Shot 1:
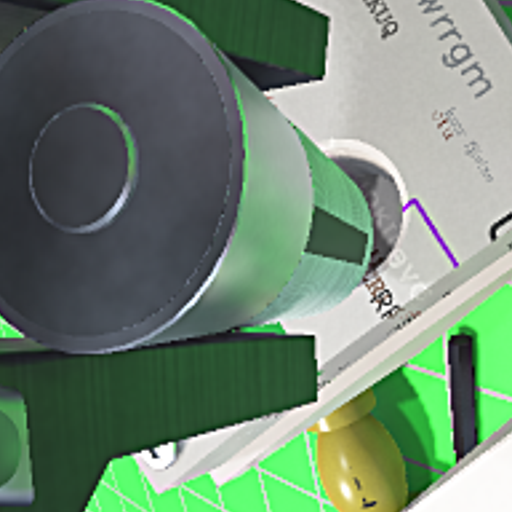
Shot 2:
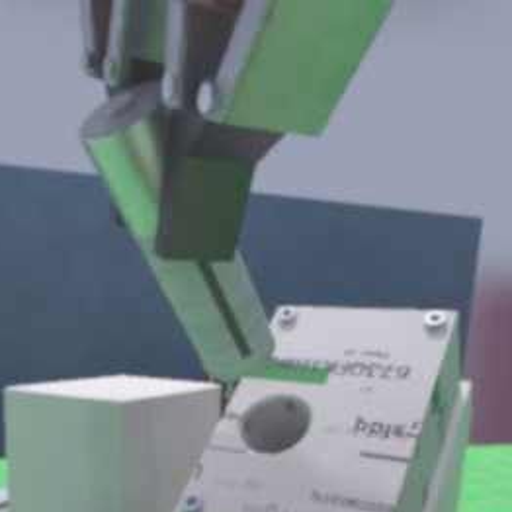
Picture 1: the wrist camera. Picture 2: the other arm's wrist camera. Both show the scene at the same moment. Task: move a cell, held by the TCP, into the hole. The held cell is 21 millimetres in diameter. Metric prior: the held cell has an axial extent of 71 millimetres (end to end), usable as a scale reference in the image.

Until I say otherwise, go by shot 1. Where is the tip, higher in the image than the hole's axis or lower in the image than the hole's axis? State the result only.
lower

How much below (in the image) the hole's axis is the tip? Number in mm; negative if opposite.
+6.3

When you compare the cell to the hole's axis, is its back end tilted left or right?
right

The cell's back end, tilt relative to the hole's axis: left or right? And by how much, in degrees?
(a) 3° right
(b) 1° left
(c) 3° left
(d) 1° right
a

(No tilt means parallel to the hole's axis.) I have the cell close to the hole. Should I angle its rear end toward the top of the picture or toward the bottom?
Top
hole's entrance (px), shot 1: [336, 214]
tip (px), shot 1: [297, 237]
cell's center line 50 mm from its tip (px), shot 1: [184, 201]
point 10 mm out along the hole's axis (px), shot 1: [323, 205]
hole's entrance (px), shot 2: [274, 423]
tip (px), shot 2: [240, 354]
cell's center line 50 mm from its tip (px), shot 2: [163, 196]
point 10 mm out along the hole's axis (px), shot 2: [265, 401]
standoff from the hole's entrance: 25.1 mm
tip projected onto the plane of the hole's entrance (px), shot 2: [263, 413]
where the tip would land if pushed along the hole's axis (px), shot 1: [335, 253]
